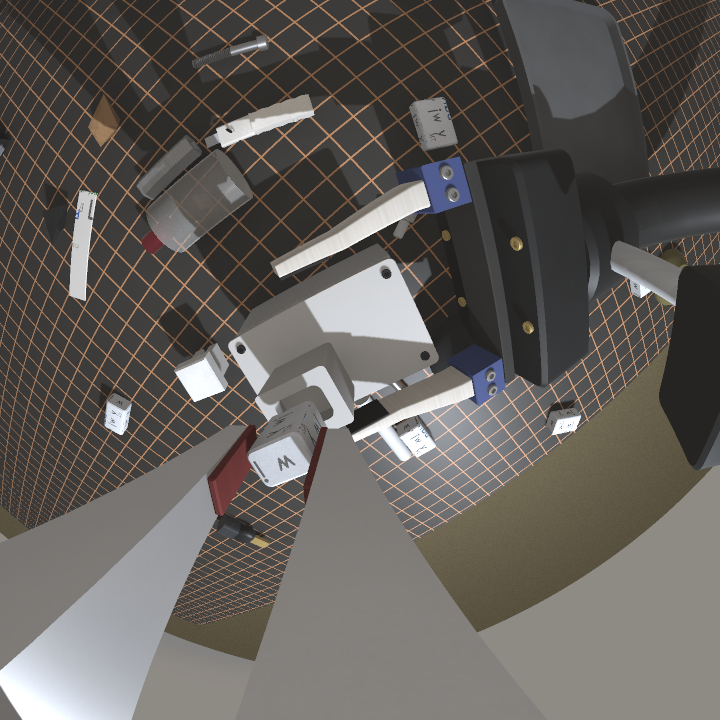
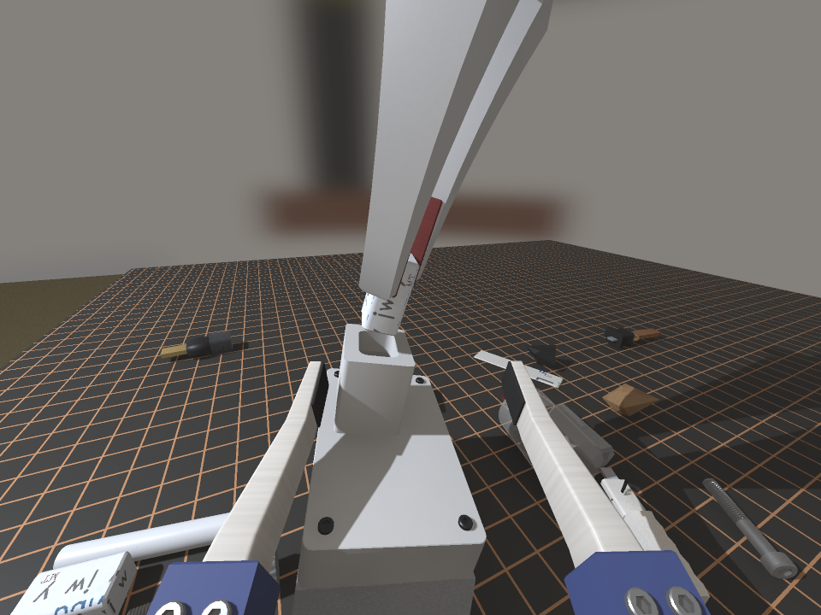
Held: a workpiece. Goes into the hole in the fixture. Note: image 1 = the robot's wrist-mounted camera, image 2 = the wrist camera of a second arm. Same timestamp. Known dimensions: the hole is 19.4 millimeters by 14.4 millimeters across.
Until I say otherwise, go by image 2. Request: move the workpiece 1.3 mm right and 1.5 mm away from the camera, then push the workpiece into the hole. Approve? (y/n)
No. That move goes the wrong way. Swing the workpiece's tail end 6 deg left, pivoting on its leading end. Shift the workpiece 1.3 mm right and 1.5 mm toward the camera. Then slide it straight in.
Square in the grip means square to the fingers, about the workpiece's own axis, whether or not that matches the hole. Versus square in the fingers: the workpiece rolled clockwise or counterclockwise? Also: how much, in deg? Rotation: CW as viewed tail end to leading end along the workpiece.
Counterclockwise, 26 deg
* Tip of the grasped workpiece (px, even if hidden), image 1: [298, 424]
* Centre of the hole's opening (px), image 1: [304, 410]
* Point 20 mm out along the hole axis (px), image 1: [295, 438]
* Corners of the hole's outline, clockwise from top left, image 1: [271, 404], [317, 382], [337, 415], [291, 435]
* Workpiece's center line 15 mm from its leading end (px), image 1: [289, 443]
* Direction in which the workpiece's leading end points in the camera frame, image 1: [0.00, -0.20, 0.98]
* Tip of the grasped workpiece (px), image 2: [378, 322]
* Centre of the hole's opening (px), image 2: [377, 343]
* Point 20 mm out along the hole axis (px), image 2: [387, 293]
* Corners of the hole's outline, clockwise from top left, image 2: [358, 329], [393, 333], [399, 358], [359, 354]
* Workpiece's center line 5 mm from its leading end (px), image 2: [381, 310]
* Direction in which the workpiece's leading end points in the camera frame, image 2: [-0.31, 0.89, 0.34]
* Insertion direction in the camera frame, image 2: [-0.20, 0.92, 0.34]
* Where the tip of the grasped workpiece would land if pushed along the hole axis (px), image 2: [374, 340]
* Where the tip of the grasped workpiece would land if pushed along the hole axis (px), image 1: [301, 414]
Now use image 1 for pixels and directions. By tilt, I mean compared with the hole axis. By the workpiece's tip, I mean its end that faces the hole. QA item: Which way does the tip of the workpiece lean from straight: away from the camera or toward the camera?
The tip leans 6° away from the camera.
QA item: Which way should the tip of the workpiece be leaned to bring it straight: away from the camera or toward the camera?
The tip should be leaned 6° toward the camera.
